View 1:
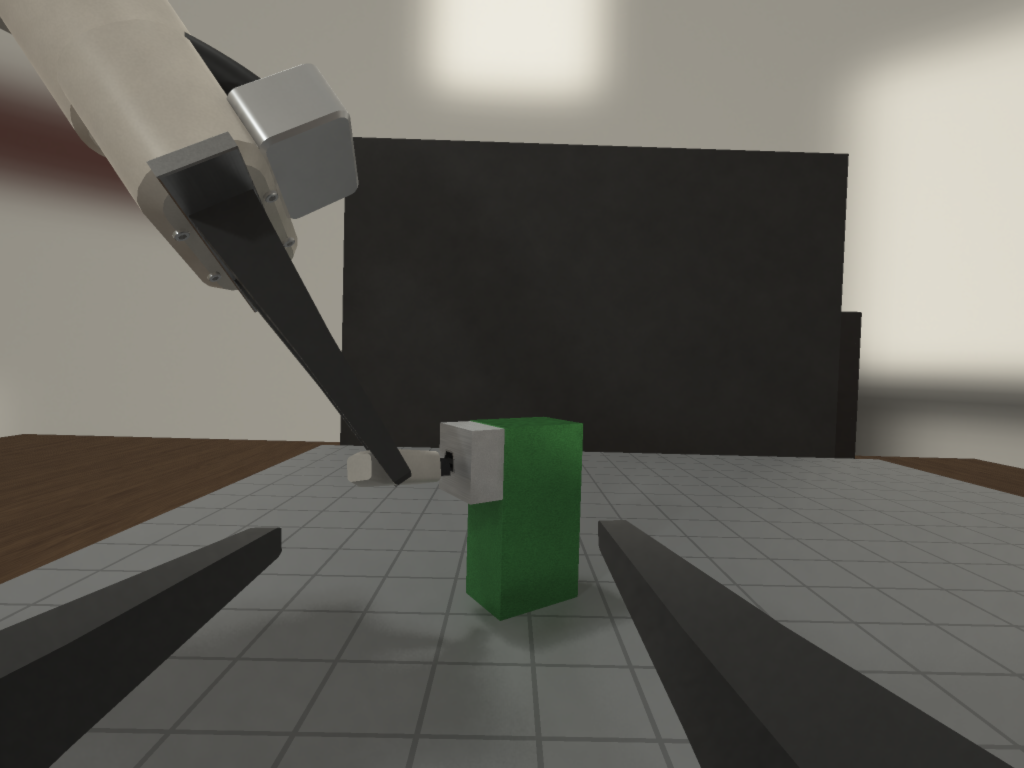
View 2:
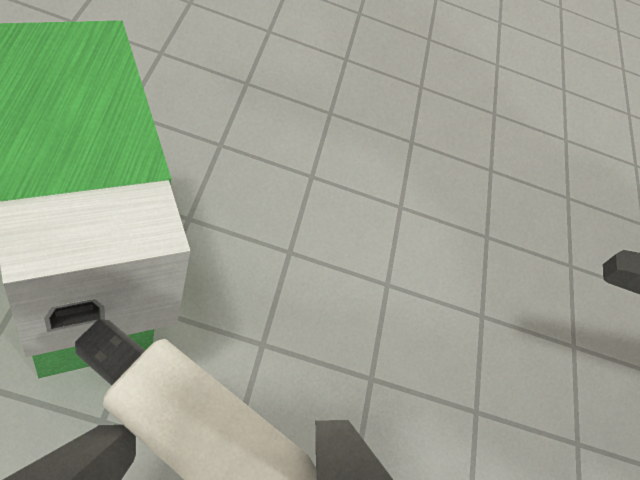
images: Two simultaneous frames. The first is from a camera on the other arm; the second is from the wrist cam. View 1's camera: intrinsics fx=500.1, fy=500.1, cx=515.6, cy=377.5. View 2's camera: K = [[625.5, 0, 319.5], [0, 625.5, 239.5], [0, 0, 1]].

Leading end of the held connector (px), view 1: (442, 467)
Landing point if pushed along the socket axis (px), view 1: (451, 466)

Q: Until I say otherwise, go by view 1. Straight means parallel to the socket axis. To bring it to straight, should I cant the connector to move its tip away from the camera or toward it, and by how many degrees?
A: Tip toward the camera, 31.6°

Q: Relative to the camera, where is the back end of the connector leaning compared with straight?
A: Toward the camera

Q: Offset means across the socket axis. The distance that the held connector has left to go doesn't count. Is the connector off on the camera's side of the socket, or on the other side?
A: the camera's side

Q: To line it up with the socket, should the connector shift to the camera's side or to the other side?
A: the other side

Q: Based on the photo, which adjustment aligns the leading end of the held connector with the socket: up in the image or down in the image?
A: Up
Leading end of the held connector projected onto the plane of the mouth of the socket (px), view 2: (88, 316)
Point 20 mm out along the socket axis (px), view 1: (404, 465)

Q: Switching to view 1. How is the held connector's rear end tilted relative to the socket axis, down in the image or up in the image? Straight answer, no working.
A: Up

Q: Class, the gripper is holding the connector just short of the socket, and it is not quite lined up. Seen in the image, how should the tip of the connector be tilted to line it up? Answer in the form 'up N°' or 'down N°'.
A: up 3.4°
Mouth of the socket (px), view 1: (449, 461)
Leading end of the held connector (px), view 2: (93, 337)
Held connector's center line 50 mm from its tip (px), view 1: (359, 467)
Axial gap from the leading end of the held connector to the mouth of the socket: 4 mm
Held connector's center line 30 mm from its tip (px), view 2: (215, 441)
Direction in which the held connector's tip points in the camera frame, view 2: [-0.79, -0.53, 0.31]
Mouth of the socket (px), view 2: (75, 314)

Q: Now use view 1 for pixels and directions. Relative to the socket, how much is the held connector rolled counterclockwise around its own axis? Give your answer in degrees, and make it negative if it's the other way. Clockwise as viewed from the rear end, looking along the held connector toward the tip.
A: 15.7

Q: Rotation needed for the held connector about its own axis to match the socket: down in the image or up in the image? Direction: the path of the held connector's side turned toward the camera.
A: Down

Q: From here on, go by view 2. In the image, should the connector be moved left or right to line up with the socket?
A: Left

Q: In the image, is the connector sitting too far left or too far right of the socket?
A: Right
